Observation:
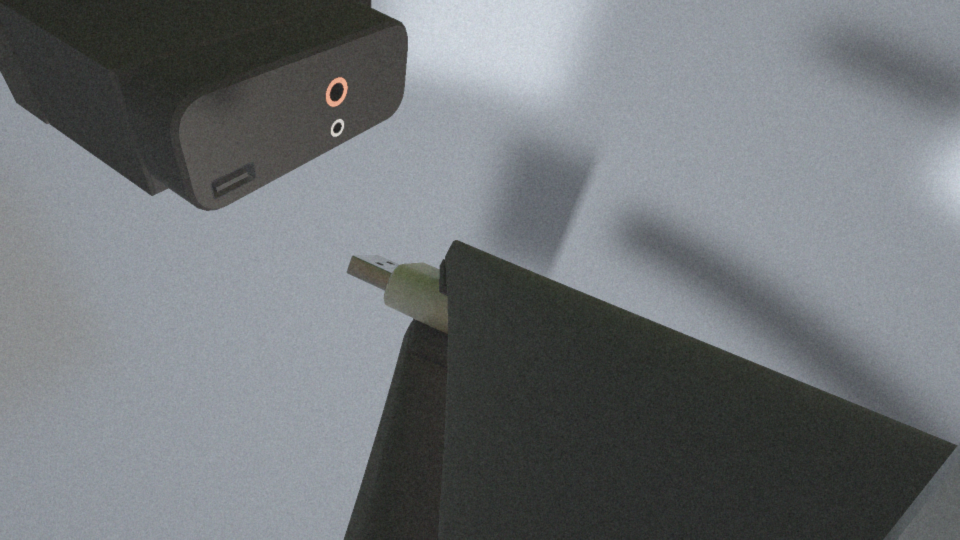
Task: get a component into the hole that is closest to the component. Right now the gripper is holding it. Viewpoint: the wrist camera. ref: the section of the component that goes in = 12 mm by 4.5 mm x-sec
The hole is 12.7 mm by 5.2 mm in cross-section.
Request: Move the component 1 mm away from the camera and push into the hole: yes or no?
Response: No. That move goes the wrong way. Tilt the component's back end 8° down in the image, pivoting on its leading end. Twist it 37° counterclockwise, as seen from its back end. Shift the component 1 mm towards the camera. Then guide it straight in.

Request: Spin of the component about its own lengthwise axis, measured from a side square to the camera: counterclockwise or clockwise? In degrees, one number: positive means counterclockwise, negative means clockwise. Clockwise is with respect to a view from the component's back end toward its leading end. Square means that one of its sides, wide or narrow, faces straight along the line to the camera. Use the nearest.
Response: 14

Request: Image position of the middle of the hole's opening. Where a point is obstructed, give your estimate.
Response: (234, 180)

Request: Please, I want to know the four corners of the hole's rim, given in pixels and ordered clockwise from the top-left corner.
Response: (211, 183), (252, 162), (255, 178), (214, 199)

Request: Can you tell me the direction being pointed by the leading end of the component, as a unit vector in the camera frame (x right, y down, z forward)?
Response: [-0.89, -0.38, 0.26]

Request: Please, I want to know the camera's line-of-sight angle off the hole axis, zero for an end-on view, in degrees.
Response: 48°

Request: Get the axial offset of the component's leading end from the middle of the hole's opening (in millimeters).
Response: 43 mm

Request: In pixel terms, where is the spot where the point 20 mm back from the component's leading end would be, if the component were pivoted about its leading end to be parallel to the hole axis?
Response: (428, 306)

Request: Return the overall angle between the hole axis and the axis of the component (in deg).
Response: 8°
